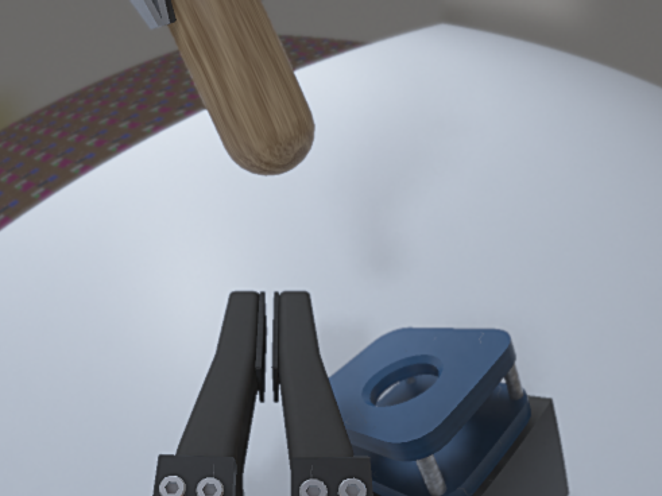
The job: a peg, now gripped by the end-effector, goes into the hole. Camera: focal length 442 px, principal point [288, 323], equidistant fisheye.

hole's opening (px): [401, 379]
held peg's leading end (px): [286, 171]
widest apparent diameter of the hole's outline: 75 px
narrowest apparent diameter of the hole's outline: 35 px
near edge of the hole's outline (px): [409, 396]
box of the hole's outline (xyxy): [367, 358, 436, 402]
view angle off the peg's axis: 85°

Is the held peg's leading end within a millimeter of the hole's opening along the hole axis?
no
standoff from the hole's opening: 70.2 mm
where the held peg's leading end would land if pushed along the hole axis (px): [400, 406]

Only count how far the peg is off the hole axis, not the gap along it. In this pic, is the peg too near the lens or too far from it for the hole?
Too near

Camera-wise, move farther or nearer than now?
Farther

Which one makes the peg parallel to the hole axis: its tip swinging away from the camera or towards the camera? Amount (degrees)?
towards, 8°

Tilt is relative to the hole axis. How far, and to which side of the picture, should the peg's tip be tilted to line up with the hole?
4° to the right

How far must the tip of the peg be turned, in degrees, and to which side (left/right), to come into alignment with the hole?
4 degrees, right

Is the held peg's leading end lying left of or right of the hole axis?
left
